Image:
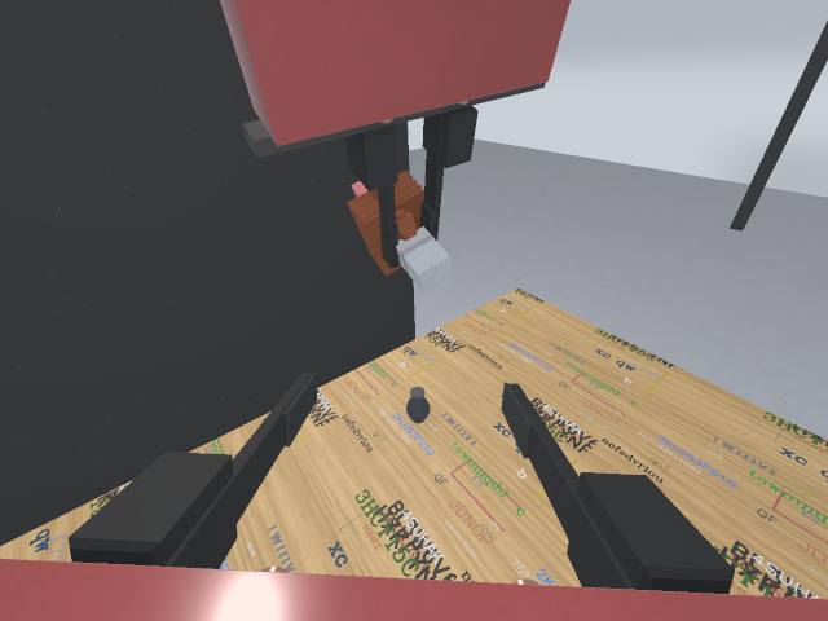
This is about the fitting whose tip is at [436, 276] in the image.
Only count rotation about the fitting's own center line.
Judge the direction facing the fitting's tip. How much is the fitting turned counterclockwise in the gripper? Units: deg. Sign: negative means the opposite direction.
+14
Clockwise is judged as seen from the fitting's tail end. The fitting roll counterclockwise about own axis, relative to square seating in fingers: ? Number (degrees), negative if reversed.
-14
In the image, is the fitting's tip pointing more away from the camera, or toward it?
Toward
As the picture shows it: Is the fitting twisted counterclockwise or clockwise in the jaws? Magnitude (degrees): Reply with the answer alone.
Counterclockwise, 14°
